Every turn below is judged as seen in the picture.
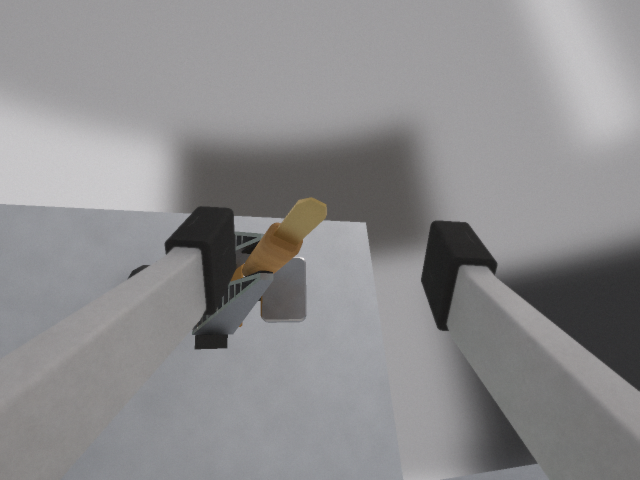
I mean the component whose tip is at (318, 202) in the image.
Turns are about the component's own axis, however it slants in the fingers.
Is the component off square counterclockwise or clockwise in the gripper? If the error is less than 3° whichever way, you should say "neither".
Clockwise
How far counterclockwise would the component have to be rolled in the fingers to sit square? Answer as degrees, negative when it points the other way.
23
